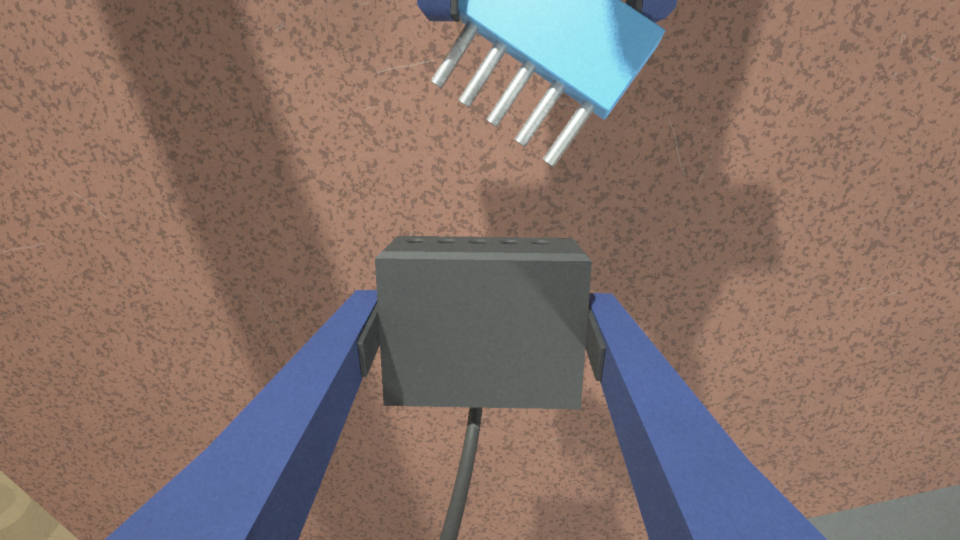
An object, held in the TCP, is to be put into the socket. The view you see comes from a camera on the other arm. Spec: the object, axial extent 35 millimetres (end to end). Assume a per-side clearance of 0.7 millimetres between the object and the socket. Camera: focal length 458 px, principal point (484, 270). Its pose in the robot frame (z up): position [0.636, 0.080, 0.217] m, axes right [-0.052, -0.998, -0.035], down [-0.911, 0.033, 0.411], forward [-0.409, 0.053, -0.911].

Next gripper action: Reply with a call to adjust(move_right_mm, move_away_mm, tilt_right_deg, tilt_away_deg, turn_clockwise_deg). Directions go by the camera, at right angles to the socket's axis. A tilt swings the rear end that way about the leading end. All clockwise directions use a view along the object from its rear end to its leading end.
adjust(-2.9, 4.0, -34, -3, -12)
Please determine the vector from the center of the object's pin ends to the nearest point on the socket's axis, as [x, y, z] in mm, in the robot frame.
[-0.4, 3.1, -3.8]
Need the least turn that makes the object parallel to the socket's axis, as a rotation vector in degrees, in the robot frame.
[5, -4, 34]
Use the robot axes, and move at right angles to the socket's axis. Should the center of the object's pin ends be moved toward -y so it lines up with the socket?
no
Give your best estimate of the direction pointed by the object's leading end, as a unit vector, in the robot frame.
[-0.78, 0.60, 0.18]
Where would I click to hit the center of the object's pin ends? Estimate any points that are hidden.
(491, 123)
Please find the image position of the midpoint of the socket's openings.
(478, 241)
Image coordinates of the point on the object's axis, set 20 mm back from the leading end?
(542, 46)
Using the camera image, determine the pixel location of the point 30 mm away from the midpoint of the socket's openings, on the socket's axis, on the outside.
(479, 118)
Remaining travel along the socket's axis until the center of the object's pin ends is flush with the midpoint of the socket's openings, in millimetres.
28.7 mm
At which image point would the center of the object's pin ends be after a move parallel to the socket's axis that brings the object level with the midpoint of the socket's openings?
(489, 245)
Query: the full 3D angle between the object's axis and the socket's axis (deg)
34
